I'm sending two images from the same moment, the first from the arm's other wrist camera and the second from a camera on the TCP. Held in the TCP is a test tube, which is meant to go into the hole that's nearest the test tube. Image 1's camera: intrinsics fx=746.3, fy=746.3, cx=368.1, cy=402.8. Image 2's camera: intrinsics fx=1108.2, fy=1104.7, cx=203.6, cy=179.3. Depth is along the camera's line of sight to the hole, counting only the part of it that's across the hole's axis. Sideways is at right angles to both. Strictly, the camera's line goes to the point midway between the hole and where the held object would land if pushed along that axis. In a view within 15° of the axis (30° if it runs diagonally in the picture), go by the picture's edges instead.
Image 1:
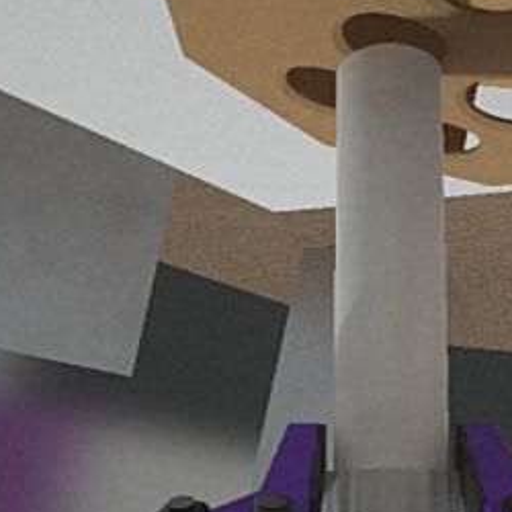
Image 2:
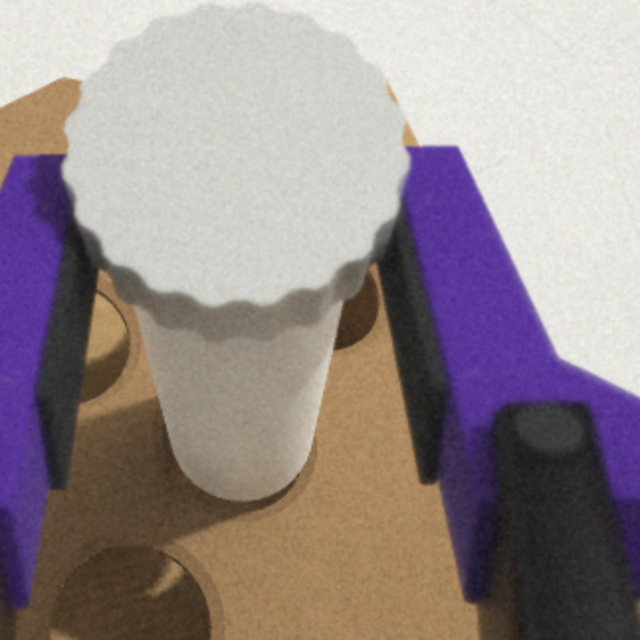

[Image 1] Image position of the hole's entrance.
(393, 49)
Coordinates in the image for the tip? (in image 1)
(389, 73)
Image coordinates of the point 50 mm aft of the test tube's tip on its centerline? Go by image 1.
(390, 274)
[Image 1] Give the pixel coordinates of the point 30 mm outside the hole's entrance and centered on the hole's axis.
(366, 171)
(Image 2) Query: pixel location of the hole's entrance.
(235, 438)
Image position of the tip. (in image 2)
(241, 429)
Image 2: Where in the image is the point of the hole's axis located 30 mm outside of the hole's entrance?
(273, 366)
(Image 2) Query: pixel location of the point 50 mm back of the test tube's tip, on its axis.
(239, 337)
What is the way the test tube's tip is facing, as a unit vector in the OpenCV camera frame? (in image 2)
[0.04, 0.45, 0.89]
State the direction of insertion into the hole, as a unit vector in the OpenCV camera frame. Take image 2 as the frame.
[-0.18, 0.56, 0.81]
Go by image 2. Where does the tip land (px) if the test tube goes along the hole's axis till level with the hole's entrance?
(233, 442)
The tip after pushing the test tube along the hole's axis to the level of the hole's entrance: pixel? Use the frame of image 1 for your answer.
(394, 47)
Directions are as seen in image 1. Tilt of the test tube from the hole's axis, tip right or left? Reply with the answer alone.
Left
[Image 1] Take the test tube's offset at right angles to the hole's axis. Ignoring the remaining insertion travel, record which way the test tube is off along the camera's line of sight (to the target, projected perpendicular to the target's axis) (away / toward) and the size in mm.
Toward, 0.9 mm
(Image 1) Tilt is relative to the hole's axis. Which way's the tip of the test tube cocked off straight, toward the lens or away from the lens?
Away
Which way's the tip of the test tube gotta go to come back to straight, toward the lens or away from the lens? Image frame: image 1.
Toward
